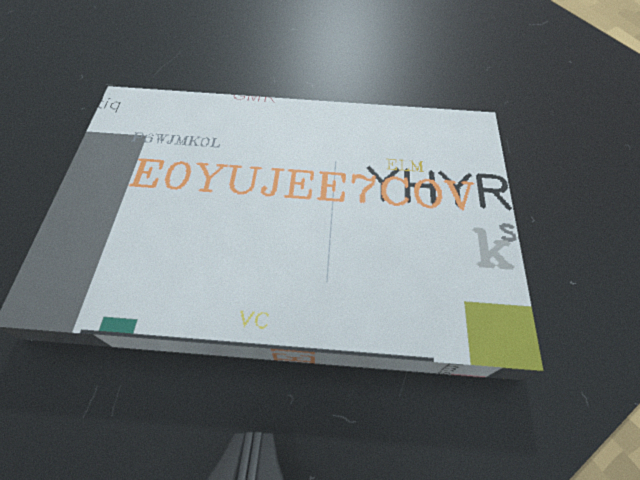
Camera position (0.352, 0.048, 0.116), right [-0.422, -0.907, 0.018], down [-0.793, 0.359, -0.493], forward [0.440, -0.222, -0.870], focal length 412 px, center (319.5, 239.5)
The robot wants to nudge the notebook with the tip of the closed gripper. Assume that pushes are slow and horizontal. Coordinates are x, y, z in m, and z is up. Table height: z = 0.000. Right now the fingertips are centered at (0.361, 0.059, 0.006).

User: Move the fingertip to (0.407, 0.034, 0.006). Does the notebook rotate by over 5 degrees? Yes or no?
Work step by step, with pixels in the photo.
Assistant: The push goes from (255, 455) to (278, 257).
In the photo, it goes mostly up.
The center of mass is at (286, 212).
The push's line passes through the center of mass.
Pushing up, through the center of mass, slides it with almost no turn.
Answer: No

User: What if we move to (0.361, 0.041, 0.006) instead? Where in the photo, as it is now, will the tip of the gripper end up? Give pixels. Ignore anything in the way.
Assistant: (323, 421)

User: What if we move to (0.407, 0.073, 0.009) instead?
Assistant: (143, 304)
